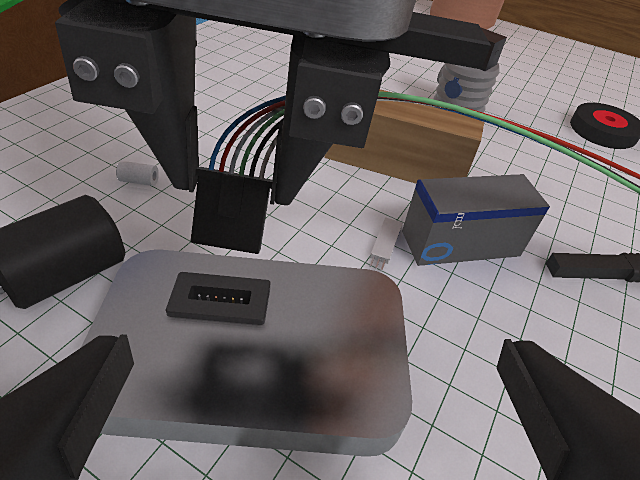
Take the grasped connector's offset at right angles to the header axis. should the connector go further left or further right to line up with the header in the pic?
further left
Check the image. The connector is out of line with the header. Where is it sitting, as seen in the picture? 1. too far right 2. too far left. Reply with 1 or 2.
1
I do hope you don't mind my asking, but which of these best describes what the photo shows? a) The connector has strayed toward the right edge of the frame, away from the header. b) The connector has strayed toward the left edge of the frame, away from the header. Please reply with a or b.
a
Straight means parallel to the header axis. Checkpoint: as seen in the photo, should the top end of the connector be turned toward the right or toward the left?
left
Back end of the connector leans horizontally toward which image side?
Right
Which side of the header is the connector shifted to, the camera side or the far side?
The camera side, 3 mm.
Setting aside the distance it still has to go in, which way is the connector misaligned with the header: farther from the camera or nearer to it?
Nearer
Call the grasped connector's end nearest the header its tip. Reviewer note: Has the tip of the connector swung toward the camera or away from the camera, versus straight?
The tip has swung 29.3° toward the camera.
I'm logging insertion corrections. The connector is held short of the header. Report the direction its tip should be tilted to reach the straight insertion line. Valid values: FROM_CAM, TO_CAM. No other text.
FROM_CAM
